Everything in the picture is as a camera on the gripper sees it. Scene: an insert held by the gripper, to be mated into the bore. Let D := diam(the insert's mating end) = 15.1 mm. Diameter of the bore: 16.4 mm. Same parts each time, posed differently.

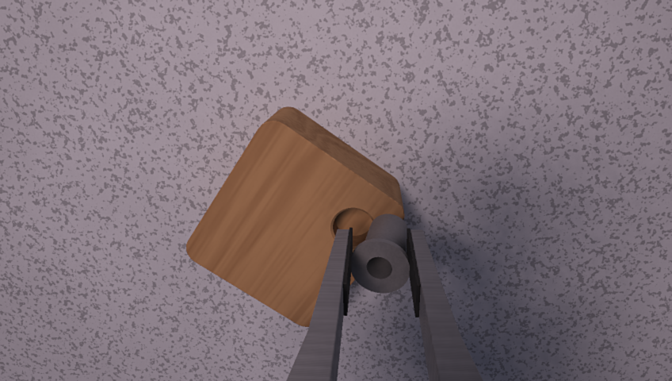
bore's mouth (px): [353, 228]
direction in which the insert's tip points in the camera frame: [0.23, -0.40, 0.89]

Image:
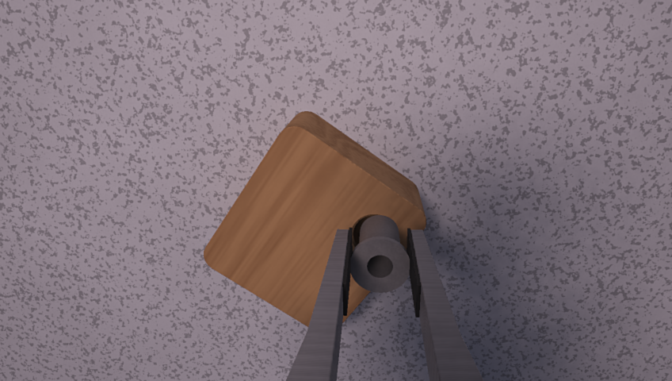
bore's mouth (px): [373, 235]
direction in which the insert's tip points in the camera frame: [0.08, -0.35, 0.93]

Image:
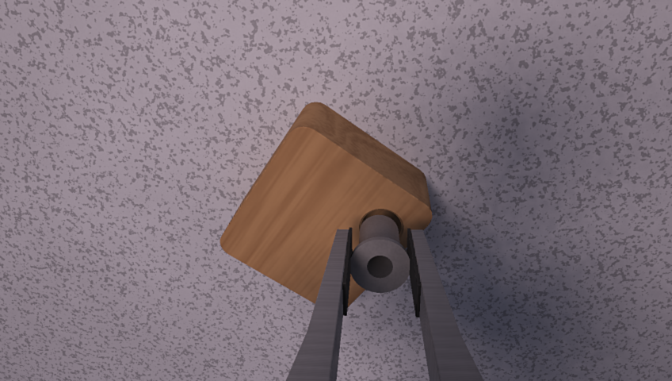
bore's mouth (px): [381, 227]
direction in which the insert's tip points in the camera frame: [0.07, -0.36, 0.93]

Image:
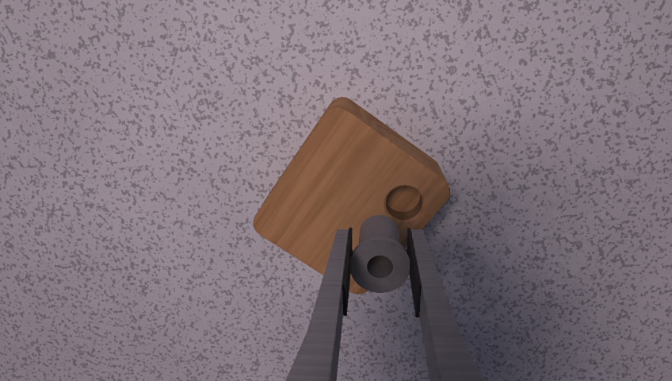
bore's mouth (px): [404, 204]
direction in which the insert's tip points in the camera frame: [0.07, -0.36, 0.93]
